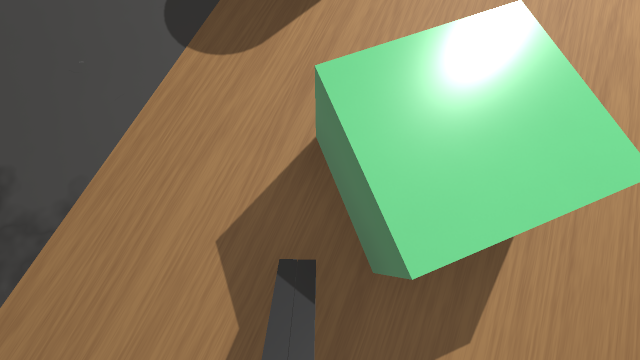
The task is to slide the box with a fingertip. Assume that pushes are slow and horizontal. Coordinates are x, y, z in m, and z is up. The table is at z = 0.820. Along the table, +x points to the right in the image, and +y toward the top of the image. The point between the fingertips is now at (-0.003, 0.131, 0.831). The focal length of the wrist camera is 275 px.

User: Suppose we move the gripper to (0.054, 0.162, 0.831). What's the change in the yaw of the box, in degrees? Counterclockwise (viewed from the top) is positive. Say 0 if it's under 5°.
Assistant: 13

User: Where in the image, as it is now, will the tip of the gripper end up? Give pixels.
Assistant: (403, 215)

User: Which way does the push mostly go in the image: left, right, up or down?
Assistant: right
